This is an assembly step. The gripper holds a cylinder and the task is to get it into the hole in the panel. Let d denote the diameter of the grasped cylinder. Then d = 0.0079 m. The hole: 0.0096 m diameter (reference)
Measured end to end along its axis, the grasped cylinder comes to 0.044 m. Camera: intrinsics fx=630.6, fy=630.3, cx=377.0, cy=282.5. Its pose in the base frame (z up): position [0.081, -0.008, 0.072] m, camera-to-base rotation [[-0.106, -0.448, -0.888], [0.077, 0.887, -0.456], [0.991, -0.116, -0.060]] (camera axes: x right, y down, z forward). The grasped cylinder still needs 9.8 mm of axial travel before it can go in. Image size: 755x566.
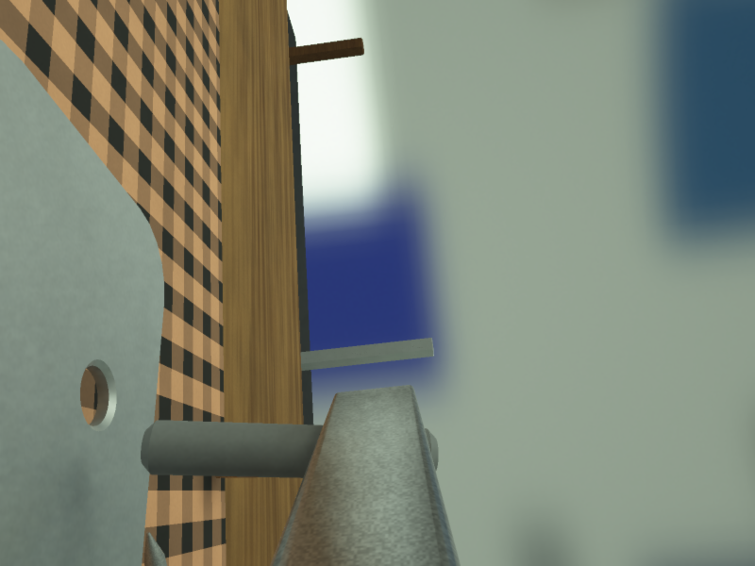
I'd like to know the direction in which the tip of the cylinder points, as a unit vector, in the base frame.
[0.23, -0.08, -0.97]
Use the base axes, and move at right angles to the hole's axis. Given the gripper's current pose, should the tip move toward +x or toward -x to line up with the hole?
-x
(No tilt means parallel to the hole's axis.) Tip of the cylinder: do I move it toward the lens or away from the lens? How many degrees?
Away from the lens, 12°
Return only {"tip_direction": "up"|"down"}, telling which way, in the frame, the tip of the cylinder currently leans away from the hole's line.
{"tip_direction": "up"}
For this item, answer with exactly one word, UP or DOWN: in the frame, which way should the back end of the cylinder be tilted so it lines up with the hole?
UP
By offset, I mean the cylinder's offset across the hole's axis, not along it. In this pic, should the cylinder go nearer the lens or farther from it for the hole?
Farther
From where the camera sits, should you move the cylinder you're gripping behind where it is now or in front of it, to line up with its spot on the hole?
Behind
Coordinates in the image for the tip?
(145, 446)
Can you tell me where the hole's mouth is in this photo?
(99, 395)
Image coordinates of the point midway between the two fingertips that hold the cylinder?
(381, 435)
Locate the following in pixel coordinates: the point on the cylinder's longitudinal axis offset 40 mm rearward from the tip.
(411, 453)
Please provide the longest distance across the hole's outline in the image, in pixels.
60 px
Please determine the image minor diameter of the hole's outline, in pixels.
31 px
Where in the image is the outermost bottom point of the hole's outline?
(100, 425)
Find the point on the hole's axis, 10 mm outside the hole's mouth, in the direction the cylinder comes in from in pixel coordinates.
(159, 388)
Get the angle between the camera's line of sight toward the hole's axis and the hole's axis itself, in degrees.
62°
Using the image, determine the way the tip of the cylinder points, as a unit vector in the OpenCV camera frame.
[-0.99, -0.06, -0.11]
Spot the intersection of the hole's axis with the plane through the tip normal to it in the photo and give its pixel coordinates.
(158, 388)
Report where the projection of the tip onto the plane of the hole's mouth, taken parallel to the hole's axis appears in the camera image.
(81, 453)
